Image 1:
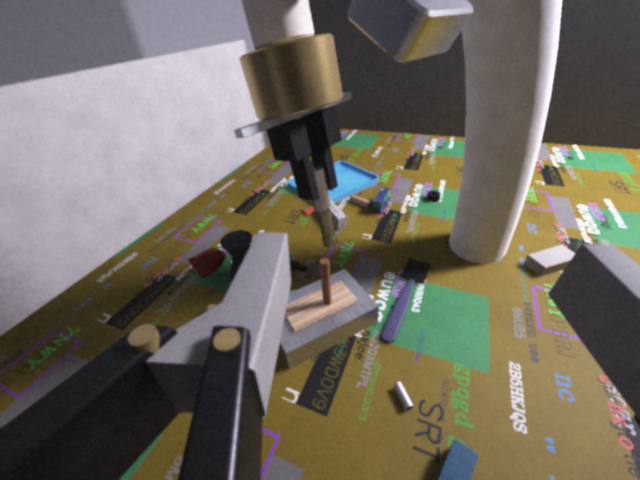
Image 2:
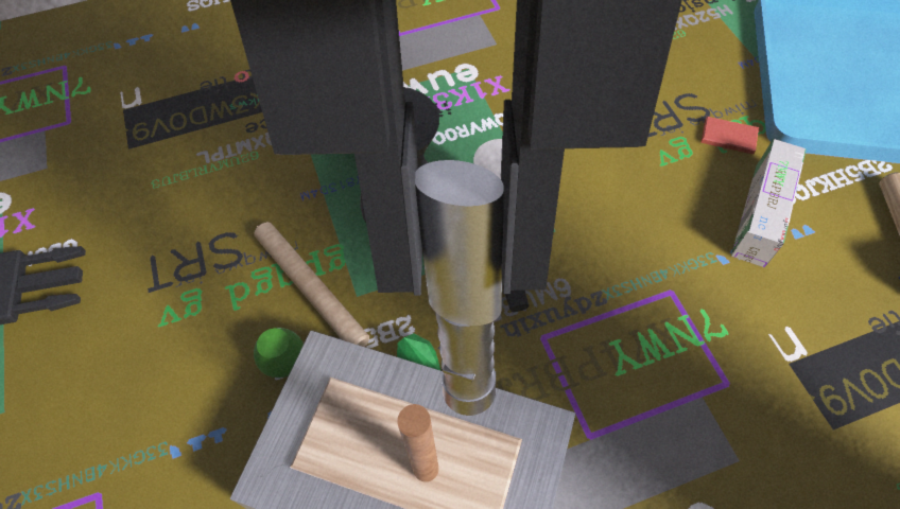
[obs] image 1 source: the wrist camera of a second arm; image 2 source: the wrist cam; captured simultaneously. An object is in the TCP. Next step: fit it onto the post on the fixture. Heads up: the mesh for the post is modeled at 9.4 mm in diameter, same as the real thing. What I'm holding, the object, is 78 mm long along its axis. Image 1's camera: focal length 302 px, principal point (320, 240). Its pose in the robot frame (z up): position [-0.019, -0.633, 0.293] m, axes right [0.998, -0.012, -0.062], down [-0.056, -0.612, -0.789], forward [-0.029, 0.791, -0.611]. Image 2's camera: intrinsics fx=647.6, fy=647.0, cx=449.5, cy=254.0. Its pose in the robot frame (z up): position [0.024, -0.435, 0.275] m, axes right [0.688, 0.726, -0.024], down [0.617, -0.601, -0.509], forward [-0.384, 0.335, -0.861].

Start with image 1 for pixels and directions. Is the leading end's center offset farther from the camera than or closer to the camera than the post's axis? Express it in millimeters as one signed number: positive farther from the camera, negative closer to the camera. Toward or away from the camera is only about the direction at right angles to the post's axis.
14.9
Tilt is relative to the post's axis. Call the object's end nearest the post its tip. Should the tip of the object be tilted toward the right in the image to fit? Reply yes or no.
no
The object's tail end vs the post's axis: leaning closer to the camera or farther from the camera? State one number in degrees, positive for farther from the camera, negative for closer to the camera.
6
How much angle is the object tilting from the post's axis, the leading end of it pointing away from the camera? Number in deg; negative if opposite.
-6
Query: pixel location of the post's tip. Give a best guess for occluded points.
(324, 261)
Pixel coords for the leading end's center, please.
(330, 244)
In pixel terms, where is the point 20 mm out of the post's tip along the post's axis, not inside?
(323, 245)
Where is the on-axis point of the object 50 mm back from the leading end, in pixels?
(320, 199)
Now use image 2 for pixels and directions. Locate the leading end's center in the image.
(469, 391)
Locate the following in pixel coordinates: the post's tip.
(413, 420)
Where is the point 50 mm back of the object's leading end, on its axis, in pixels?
(463, 279)
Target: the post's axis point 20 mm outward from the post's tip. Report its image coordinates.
(408, 397)
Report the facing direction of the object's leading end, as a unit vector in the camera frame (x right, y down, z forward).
[0.05, 0.65, 0.76]
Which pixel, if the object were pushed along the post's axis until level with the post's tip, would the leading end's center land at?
(469, 402)
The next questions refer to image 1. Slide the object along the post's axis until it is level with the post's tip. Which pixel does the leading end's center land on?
(331, 251)
